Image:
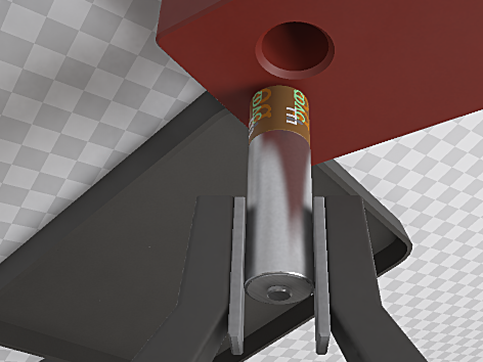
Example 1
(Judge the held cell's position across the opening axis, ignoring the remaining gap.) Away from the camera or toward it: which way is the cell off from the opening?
away
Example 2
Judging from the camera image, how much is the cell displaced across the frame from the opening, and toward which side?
3.3 mm toward the left
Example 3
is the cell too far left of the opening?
yes
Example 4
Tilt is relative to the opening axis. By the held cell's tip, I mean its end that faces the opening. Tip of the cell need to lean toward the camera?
Yes
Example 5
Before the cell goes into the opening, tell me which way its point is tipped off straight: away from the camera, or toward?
Away
